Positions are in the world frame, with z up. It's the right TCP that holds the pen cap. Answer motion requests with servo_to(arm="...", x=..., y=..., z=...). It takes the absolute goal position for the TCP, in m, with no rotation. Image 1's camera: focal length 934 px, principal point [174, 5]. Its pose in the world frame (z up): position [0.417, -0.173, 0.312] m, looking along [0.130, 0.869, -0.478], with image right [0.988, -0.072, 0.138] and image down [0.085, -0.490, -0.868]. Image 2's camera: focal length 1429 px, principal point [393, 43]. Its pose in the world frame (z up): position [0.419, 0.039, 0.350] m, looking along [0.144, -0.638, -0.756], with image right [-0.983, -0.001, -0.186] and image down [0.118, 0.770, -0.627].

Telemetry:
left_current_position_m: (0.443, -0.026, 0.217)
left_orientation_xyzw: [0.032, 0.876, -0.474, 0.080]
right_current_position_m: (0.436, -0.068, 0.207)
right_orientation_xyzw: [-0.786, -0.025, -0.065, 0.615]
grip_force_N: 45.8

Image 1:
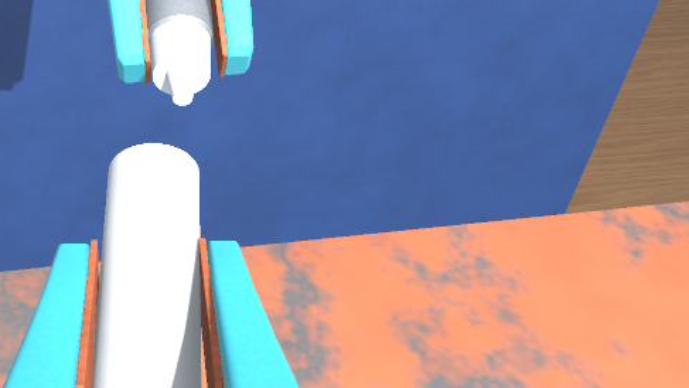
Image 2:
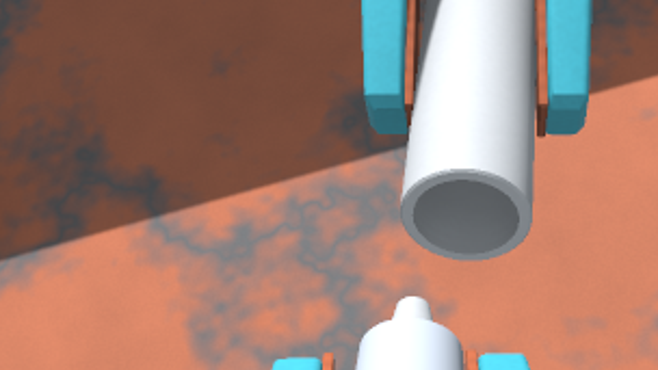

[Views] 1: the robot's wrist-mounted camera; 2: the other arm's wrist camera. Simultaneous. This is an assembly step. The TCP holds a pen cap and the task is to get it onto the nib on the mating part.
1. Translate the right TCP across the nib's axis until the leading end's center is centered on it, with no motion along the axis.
servo_to(arm="right", x=0.441, y=-0.069, z=0.210)
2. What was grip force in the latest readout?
45.8 N
